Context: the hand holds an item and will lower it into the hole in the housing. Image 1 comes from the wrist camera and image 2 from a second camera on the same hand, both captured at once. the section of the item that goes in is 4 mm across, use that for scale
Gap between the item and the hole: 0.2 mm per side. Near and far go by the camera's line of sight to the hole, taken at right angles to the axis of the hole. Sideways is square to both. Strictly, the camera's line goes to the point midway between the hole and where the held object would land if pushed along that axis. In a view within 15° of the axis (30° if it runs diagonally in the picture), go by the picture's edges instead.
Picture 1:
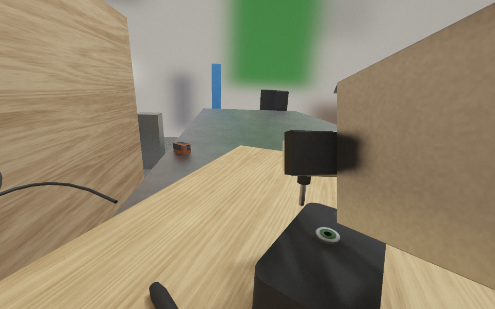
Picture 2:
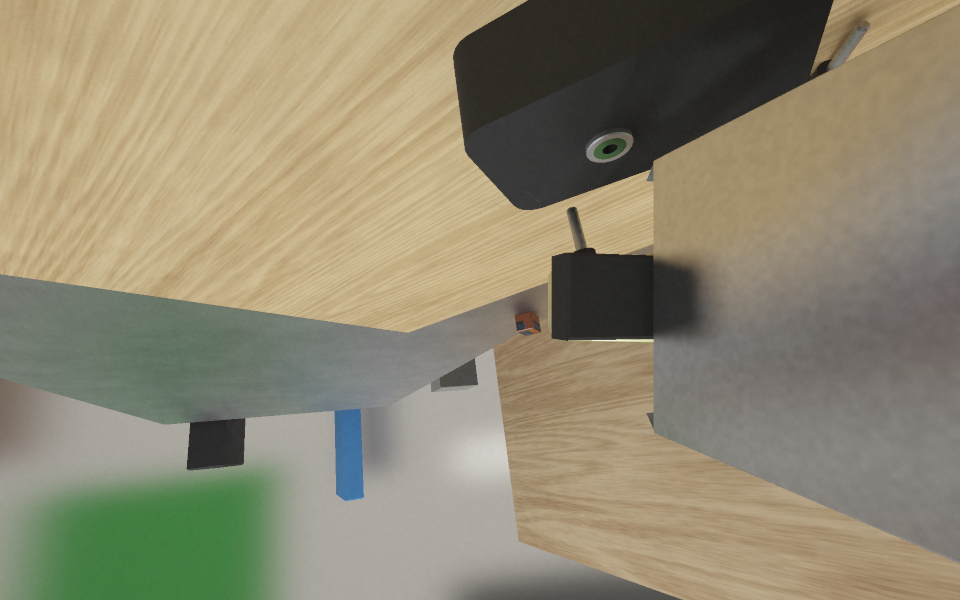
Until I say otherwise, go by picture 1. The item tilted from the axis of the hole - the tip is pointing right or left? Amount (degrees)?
1 degree right
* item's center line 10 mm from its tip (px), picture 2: (577, 233)
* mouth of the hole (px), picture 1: (327, 233)
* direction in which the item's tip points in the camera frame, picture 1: [-0.01, 0.94, 0.33]
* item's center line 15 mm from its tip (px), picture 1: (303, 186)
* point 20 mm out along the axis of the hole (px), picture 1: (333, 203)
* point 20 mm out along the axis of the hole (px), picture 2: (624, 207)
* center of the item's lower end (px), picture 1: (301, 205)
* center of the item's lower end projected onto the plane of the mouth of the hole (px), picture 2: (570, 203)
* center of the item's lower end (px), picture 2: (571, 208)
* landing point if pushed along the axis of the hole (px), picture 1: (300, 207)

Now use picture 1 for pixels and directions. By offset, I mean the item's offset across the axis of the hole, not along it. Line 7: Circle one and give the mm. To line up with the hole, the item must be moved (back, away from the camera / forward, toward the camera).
Forward, toward the camera, 23.6 mm

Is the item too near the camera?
No

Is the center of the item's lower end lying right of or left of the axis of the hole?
left

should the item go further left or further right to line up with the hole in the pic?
further right

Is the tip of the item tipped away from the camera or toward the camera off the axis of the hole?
away
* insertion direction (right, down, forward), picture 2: [-0.12, -0.95, 0.29]
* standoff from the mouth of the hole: 0.0022 m
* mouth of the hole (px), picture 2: (609, 149)
